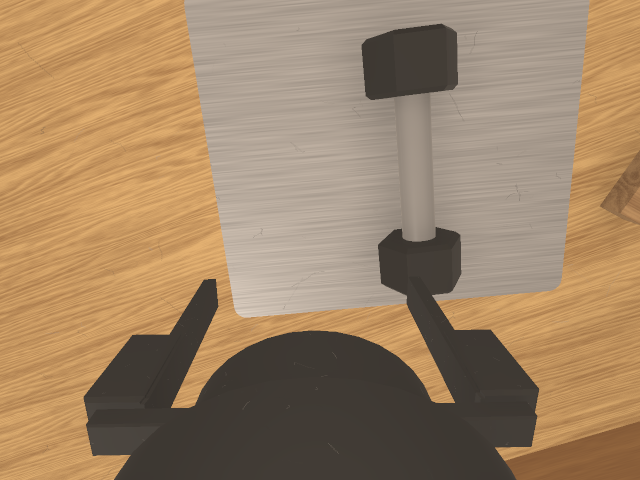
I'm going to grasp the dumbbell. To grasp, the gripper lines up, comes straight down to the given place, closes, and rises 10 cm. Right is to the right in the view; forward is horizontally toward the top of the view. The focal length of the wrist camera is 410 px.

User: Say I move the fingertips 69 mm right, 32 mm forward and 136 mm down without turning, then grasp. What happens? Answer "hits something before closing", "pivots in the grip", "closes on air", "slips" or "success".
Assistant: success

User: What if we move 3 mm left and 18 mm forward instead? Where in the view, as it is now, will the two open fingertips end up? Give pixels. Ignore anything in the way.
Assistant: (206, 251) and (401, 249)

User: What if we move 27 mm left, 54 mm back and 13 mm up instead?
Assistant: (157, 418) and (344, 414)
